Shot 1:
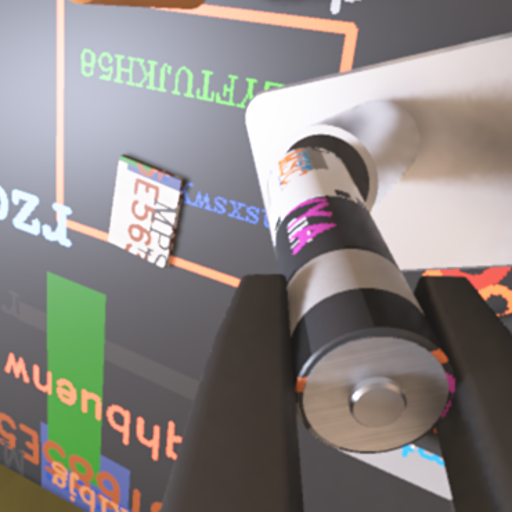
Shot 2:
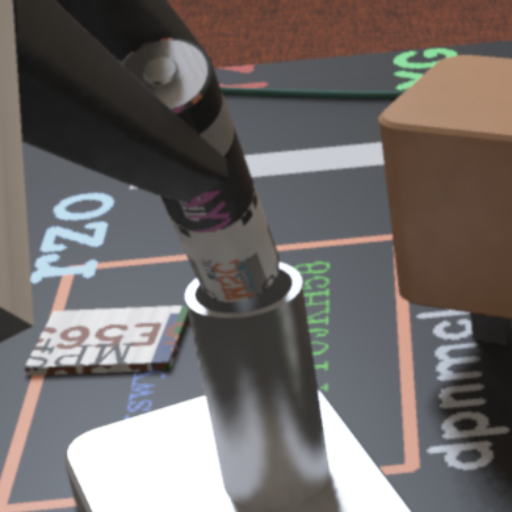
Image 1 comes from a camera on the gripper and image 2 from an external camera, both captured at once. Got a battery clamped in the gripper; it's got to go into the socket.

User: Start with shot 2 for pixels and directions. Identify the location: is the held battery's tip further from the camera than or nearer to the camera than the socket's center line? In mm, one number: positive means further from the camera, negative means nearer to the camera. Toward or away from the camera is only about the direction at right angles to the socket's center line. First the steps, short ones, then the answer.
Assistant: Shot 2: tip at [238, 267], socket at [243, 288]
Shot 1: tip at [308, 185], socket at [322, 180]
Let g be the gap along the axis, d the offset away from shot 2's camera, and s the offset to the right in shot 2
s ≈ -0.3 mm
In shot 2 it looks 3.6 mm out along the axis: 0.88 g + 0.48 d = 3.6
In shot 1 it looks -0.8 mm across the axis (down is positive): -0.64 d - 0.77 s = -0.8
Solving: g = 3.2 mm, d = 1.6 mm
So: 1.6

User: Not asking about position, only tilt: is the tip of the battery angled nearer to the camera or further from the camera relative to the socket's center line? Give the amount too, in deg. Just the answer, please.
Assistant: further, 27°

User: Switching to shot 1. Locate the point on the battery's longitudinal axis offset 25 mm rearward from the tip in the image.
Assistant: [330, 257]

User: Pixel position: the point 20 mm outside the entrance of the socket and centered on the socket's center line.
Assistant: [277, 212]

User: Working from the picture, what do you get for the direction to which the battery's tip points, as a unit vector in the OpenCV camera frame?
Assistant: [-0.01, -0.37, 0.93]

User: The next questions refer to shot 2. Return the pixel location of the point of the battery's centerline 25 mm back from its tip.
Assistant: [203, 179]

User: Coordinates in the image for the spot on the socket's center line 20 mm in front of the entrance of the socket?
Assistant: [225, 180]

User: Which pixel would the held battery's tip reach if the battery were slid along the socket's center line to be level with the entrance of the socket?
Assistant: [241, 284]

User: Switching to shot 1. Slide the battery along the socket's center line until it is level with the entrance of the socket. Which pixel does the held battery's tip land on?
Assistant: [314, 181]

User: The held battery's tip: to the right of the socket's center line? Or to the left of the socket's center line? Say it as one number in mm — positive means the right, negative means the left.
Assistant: -1.5

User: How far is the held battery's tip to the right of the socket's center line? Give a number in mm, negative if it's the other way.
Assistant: -1.5
